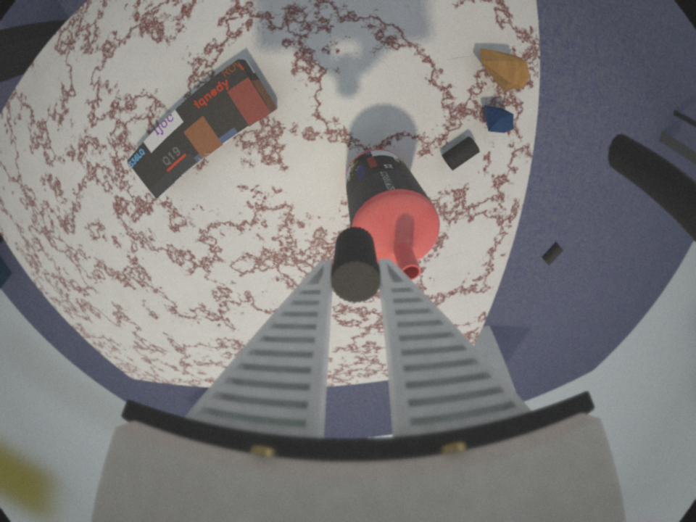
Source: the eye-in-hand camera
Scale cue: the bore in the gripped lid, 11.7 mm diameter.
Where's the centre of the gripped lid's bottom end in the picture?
x=354, y=244
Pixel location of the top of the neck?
x=410, y=273
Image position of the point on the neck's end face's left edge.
x=400, y=275
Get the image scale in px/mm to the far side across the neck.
1.3
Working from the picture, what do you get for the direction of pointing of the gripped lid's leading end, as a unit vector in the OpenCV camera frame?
[0.02, -0.50, 0.87]
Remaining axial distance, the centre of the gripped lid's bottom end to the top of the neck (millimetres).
2.9 mm
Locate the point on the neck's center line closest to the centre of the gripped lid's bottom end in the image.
x=411, y=276
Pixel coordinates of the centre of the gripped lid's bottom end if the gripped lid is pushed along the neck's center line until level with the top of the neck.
x=354, y=240
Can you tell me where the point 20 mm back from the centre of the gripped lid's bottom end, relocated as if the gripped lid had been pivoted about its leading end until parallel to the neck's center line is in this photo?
x=358, y=275
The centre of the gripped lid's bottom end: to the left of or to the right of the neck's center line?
left
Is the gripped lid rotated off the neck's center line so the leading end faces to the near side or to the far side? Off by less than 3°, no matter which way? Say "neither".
far side
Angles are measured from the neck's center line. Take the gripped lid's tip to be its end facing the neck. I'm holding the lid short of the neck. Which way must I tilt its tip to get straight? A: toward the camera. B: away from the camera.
A
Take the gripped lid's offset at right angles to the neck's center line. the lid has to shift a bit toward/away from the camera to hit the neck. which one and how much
away, 28.9 mm
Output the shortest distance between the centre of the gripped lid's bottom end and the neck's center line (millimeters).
36.7
